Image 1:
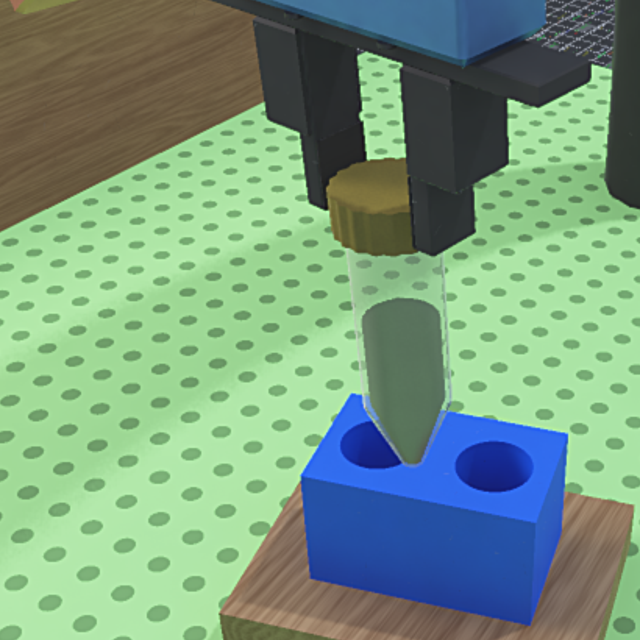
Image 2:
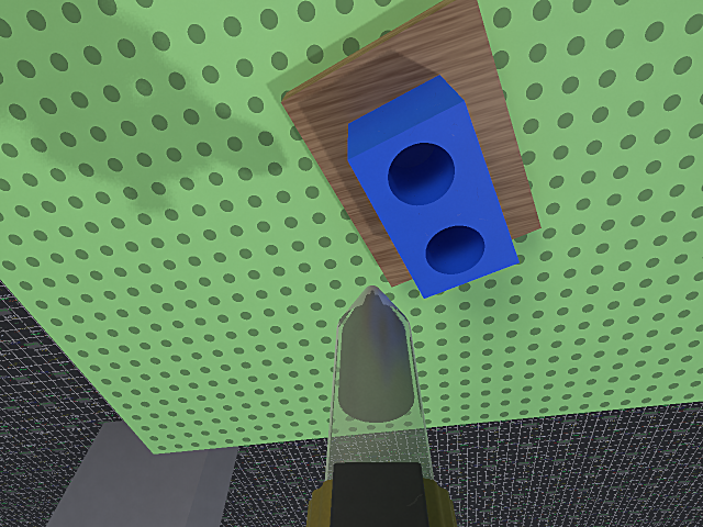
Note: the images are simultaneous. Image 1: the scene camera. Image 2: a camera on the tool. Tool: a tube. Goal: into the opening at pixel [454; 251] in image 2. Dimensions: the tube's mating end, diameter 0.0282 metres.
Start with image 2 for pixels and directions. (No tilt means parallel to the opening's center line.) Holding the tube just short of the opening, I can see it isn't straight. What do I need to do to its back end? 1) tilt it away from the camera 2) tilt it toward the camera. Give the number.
1
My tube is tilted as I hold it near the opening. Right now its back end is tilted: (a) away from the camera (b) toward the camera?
b
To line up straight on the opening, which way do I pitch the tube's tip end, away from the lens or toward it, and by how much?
Toward the lens, 2.8°
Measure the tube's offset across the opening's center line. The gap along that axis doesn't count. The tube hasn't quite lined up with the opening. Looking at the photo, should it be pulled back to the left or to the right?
It should be pulled back to the right.
